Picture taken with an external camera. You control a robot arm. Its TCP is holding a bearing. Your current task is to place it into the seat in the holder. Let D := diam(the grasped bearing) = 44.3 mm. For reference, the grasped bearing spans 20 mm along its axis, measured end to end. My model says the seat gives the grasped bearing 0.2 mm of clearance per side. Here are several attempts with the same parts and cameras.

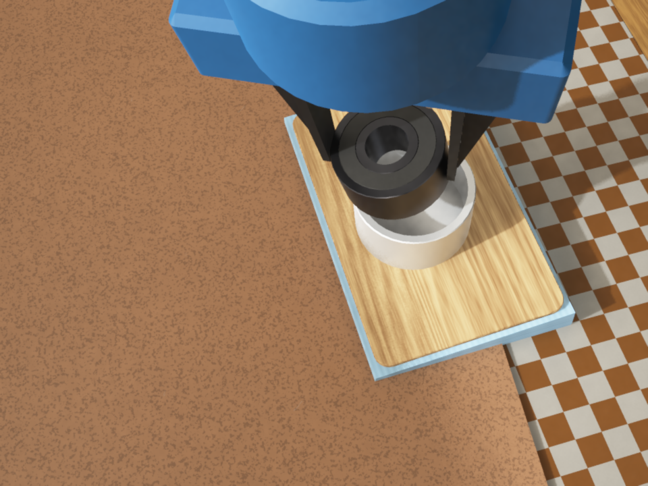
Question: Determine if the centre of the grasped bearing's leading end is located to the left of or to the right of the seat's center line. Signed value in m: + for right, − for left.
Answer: -0.0075
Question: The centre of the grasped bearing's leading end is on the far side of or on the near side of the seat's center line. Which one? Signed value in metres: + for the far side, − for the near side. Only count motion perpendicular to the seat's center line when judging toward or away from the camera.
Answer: 0.0004
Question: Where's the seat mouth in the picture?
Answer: [413, 187]
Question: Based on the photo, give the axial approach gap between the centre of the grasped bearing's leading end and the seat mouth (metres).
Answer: 0.0144 m

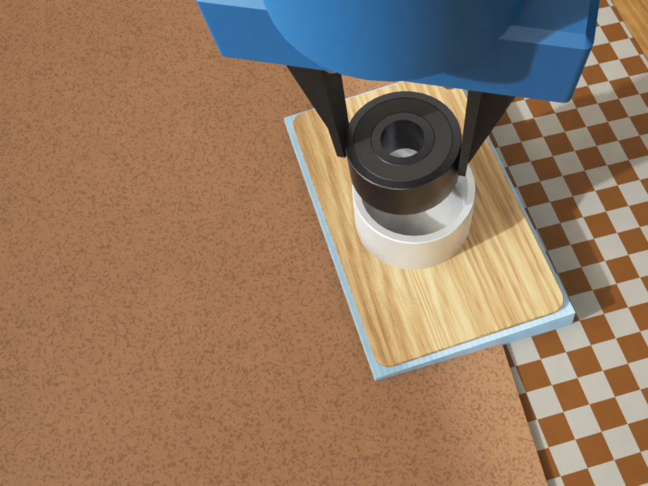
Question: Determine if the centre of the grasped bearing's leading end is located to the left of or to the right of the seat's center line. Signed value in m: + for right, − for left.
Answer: -0.0040
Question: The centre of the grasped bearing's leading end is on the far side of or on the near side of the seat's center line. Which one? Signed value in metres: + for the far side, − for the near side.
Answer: 0.0023
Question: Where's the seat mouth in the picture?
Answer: [413, 187]
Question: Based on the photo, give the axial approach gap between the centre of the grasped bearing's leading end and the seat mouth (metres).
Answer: 0.0132 m

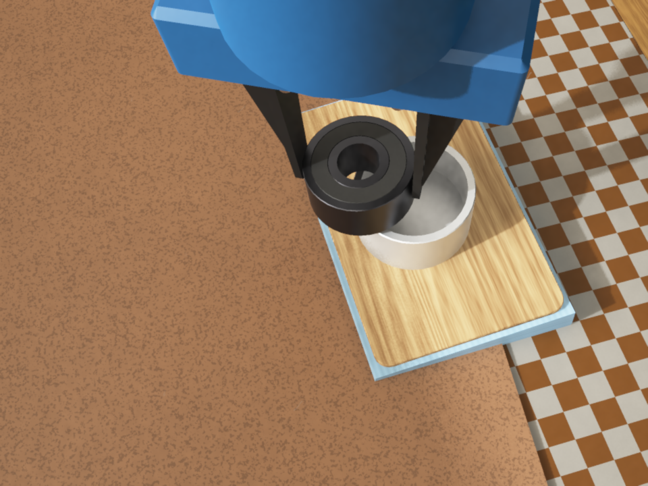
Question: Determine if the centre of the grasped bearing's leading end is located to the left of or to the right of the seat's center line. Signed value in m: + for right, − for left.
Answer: -0.0215
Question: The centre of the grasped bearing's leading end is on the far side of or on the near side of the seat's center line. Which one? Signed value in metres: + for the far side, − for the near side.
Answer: -0.0019
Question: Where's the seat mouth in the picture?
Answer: [413, 187]
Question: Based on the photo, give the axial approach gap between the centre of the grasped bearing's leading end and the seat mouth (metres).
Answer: 0.0040 m

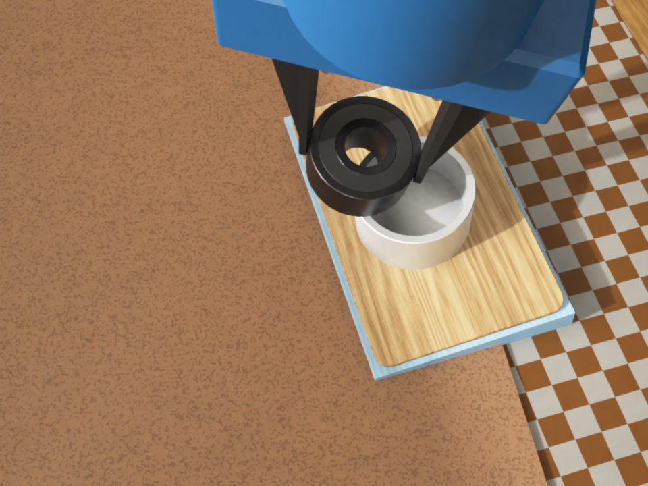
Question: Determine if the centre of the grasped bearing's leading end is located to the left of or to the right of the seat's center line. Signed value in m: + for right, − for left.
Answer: -0.0227
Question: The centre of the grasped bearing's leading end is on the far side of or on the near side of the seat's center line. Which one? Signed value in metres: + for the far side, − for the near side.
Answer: 0.0079
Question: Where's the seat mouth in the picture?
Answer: [413, 187]
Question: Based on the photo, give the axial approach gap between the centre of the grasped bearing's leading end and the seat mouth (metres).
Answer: 0.0053 m

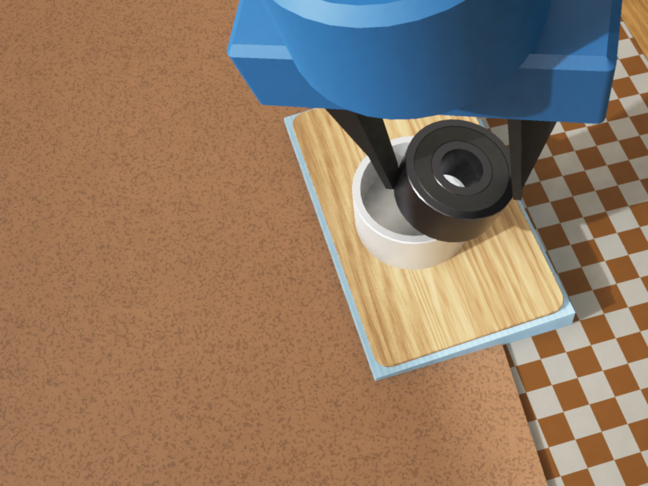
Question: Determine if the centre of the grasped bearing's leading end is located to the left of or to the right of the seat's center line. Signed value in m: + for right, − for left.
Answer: 0.0137
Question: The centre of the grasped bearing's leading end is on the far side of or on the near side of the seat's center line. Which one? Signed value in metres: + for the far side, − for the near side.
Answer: -0.0042
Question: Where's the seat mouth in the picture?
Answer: [413, 187]
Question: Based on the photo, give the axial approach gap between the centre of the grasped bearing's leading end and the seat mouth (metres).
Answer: 0.0050 m
